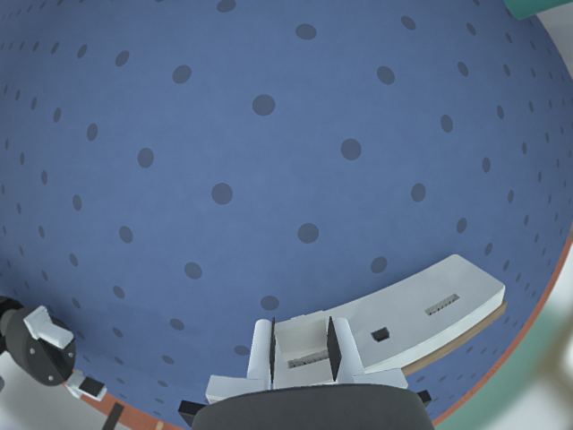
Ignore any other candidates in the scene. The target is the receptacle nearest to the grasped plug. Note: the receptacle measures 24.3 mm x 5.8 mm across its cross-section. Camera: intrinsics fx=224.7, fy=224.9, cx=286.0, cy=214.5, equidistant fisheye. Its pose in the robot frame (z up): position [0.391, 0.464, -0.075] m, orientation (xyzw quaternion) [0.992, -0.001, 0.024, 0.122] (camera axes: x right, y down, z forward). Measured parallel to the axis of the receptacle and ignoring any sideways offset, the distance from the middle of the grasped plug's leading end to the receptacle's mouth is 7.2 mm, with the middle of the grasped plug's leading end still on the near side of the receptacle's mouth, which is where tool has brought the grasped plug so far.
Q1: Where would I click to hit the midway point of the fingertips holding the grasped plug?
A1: x=301, y=330

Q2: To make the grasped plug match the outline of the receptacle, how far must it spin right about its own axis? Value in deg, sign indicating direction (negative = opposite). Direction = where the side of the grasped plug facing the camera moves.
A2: -9.5

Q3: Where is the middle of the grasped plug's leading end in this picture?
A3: x=305, y=352

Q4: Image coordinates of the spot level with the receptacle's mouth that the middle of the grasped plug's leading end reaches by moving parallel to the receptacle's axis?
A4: x=308, y=359

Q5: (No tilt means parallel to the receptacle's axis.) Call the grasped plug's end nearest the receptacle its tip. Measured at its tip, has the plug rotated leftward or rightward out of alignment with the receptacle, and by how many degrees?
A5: Leftward, 8.8°

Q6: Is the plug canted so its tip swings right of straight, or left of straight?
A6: Left

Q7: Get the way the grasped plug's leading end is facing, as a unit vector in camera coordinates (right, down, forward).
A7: [0.17, 0.95, 0.24]

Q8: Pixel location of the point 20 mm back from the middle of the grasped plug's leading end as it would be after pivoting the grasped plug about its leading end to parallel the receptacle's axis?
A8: x=293, y=328

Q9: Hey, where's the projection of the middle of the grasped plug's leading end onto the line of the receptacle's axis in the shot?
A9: x=305, y=352

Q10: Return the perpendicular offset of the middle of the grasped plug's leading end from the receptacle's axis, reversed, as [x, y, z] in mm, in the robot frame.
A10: [0.0, 0.0, 0.0]

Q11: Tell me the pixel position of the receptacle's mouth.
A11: x=308, y=359

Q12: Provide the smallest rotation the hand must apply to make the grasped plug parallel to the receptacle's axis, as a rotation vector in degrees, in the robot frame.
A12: [0, 0, 9]

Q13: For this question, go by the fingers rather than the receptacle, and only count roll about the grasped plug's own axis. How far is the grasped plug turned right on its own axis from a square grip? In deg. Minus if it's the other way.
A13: 12.2

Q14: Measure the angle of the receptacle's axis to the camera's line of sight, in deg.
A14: 39.4°

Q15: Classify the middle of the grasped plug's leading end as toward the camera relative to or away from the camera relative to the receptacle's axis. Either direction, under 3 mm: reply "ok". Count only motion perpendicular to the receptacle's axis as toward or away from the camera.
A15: ok

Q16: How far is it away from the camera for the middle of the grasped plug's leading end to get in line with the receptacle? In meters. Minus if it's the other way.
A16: 0.000

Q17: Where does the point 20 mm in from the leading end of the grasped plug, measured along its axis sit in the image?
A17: x=300, y=326

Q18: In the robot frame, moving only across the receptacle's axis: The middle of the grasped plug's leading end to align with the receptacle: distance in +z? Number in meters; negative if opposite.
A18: 0.000
